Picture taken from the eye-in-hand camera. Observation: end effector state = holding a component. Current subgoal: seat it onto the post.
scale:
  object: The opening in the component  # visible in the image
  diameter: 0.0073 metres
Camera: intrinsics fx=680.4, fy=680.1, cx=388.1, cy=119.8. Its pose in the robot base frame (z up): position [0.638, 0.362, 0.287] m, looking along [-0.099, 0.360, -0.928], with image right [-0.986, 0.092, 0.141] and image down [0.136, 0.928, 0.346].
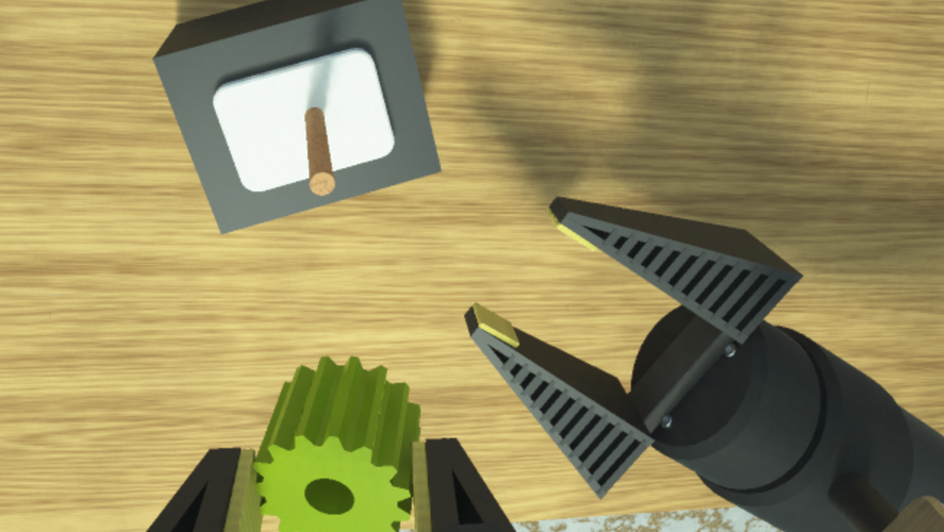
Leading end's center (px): (349, 412)
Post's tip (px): (322, 184)
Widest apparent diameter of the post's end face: 25 px
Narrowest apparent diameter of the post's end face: 23 px
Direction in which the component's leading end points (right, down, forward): [0.14, -0.39, 0.91]
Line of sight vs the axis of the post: 26°
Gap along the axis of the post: 84.2 mm
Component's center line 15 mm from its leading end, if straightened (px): (359, 489)
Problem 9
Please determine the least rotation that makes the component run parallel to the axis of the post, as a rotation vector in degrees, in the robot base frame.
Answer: [1, -16, 0]
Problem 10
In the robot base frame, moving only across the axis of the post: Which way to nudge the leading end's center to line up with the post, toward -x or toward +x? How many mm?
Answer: +x, 0.1 mm
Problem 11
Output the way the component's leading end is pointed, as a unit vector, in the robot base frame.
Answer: [-0.28, -0.02, -0.96]
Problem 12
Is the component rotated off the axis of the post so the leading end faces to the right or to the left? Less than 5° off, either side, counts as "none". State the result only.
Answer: Right
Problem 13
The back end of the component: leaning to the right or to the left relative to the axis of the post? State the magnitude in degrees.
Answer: Left, 16°
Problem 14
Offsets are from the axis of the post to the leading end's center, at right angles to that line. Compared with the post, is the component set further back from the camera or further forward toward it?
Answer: Further back
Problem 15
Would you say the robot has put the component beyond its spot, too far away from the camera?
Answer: Yes
